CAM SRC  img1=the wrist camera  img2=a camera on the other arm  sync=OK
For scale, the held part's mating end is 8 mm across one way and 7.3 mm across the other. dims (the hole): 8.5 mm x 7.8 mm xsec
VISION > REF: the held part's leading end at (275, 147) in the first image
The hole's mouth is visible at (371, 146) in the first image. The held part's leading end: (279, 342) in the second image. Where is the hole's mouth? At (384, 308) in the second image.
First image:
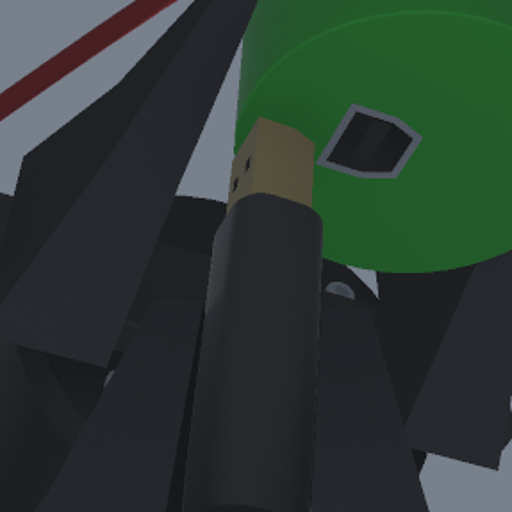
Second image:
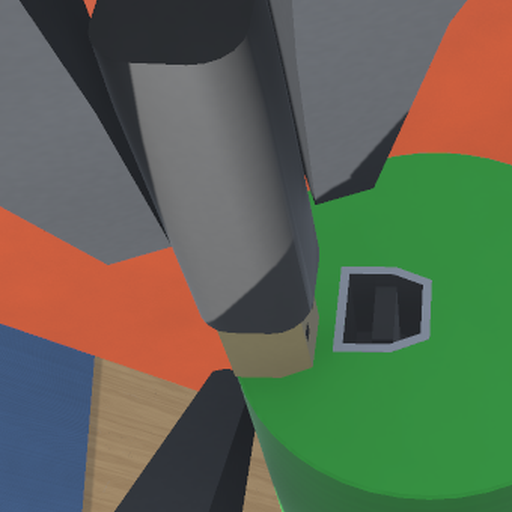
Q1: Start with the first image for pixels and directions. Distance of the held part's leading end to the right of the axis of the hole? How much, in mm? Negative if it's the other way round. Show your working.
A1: Tip at (275, 147), hole at (371, 146)
Gap along the axis ≈ 0.3 mm
Pushed straight in, it lands at (275, 145)
Its miss has a component of 96.2 px to the left
Scale that way ≈ 8.75 px/mm
Offset = 96.2 / 8.75 = 11.0 mm
=> -11.0
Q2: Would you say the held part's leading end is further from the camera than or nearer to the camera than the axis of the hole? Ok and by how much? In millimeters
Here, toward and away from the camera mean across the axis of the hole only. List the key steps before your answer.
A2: The first image: tip at (275, 147), hole at (371, 146)
The second image: tip at (279, 342), hole at (384, 308)
Let g be the gap along the axis, d the offset away from the first image's camera, and s the offset to the right in the first image
s ≈ -11.0 mm
In the first image it looks -0.3 mm out along the axis: 0.69 g + 0.72 d + 0.04 s = -0.3
In the second image it looks -2.3 mm out along the axis: 0.53 g - 0.82 d + 0.23 s = -2.3
Solving: g = 0.3 mm, d = -0.1 mm
=> 0.1 mm nearer
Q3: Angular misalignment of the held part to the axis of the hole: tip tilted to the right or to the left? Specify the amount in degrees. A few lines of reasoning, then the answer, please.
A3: Tip at (275, 147)
30 mm back along its center line: (257, 372)
If it were straight, that would be at (264, 364)
The difference has a component of 8.1 px to the left
At about 10.47 px/mm, that's 8.1 / 10.47 = 0.8 mm
Its tail end leans asin(0.8 / 30) = 2° that way, so its tip points to the right
=> 2° right
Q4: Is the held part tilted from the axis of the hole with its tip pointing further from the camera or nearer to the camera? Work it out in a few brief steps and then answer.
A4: Tip at (275, 147)
30 mm back along its center line: (257, 372)
If it were straight, that would be at (264, 364)
The difference has a component of 8.2 px further from the camera
At about 6.29 px/mm, that's 8.2 / 6.29 = 1.3 mm
Its tail end leans asin(1.3 / 30) = 2° that way, so its tip points nearer to the camera
=> nearer
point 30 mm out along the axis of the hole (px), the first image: (379, 361)
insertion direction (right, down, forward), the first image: [-0.04, -0.66, 0.75]
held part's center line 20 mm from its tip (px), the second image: (246, 232)
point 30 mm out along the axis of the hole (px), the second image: (367, 110)
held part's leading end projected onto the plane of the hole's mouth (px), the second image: (279, 343)
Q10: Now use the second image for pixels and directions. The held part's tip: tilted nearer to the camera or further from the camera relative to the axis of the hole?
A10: further
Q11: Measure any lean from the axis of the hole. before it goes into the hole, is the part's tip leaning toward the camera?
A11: no
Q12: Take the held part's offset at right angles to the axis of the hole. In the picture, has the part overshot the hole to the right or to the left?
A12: It has overshot to the left.
